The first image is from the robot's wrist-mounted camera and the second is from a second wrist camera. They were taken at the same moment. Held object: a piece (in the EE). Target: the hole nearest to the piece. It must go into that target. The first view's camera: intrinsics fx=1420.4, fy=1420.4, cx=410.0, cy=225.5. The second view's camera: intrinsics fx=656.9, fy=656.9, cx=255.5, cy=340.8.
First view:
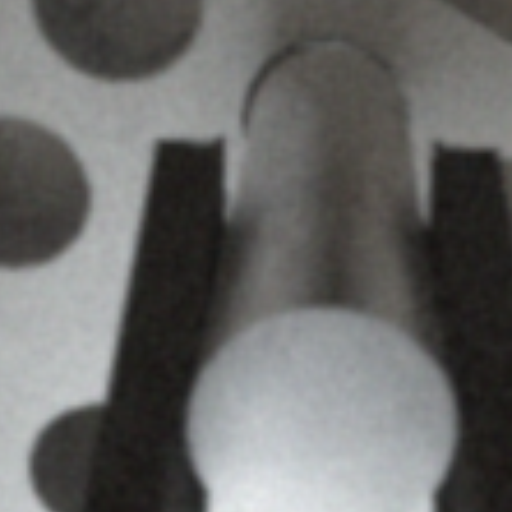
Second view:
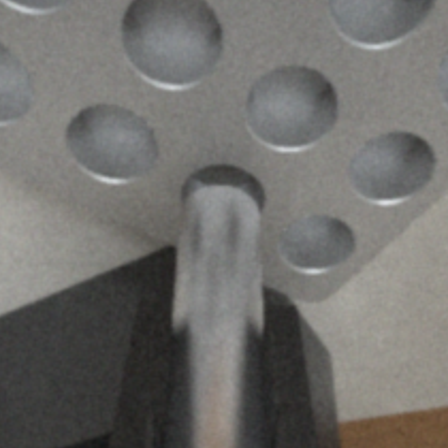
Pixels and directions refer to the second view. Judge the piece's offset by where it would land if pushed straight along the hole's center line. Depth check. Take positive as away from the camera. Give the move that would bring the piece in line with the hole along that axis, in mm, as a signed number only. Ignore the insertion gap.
-1

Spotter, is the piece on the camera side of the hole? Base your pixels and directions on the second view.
No
